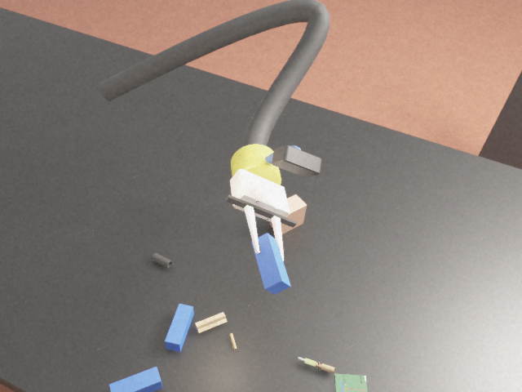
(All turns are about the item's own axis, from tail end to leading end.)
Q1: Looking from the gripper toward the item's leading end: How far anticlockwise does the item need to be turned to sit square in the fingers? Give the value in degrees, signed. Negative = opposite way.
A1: -24
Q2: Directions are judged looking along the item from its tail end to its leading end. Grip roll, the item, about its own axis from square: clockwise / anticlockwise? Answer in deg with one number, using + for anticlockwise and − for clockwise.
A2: 24
